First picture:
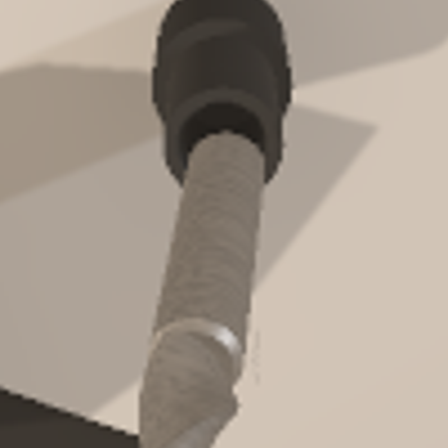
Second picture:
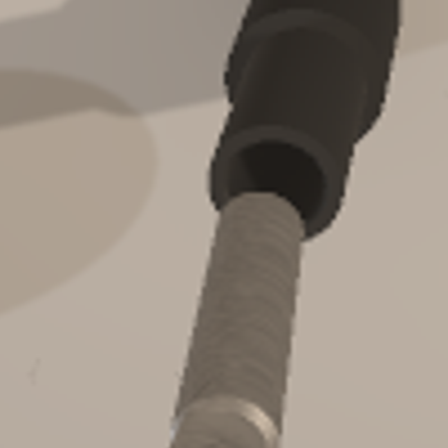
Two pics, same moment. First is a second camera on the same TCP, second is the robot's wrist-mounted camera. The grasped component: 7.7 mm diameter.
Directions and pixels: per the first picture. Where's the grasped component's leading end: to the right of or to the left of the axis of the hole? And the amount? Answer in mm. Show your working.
Leading end at x=227, y=164, hole at x=223, y=145
Gap along the axis ≈ 6.8 mm
Pushed straight in, it lands at x=226, y=142
Its miss has a component of 3.3 px right
Scale that way ≈ 9.6 px/mm
Offset = 3.3 / 9.6 = 0.3 mm
Answer: right, 0.3 mm

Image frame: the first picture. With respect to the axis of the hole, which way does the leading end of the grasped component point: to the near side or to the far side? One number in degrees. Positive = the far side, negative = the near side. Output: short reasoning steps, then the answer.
Leading end at x=227, y=164
30 mm back along its center line: x=202, y=321
If it were straight, that would be at x=231, y=287
The difference has a component of 34.7 px to the far side
At about 11.06 px/mm, that's 34.7 / 11.06 = 3.1 mm
Its back end leans asin(3.1 / 30) = 6° that way, so its leading end points to the near side
Answer: -6

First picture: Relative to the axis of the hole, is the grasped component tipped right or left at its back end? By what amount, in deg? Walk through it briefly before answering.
Leading end at x=227, y=164
30 mm back along its center line: x=202, y=321
If it were straight, that would be at x=231, y=287
The difference has a component of 30.4 px left
At about 12.19 px/mm, that's 30.4 / 12.19 = 2.5 mm
Its back end leans asin(2.5 / 30) = 5° that way, so its leading end points right
Answer: left, 5 deg

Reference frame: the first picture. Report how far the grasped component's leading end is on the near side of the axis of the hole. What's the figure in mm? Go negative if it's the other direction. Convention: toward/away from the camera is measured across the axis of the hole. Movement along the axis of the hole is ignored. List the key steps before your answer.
The first picture: leading end at x=227, y=164, hole at x=223, y=145
The second picture: leading end at x=260, y=228, hole at x=275, y=186
Let g be the gap along the axis, d the offset away from the first picture's camera, and s the offset to the right in the first picture
s ≈ 0.3 mm
In the first picture it looks 1.9 mm out along the axis: 0.32 g + 0.95 d = 1.9
In the second picture it looks 3.8 mm out along the axis: 0.51 g - 0.83 d + 0.24 s = 3.8
Solving: g = 6.8 mm, d = -0.3 mm
Answer: 0.3
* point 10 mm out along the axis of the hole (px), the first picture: x=224, y=178
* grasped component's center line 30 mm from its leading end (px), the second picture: x=231, y=401
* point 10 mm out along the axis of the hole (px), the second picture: x=258, y=243
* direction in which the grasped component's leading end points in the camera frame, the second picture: [0.02, -0.44, 0.90]
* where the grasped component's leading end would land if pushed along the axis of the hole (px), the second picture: x=271, y=190

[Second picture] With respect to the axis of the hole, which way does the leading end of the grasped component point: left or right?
left

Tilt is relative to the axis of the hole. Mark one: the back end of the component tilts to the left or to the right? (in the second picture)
right
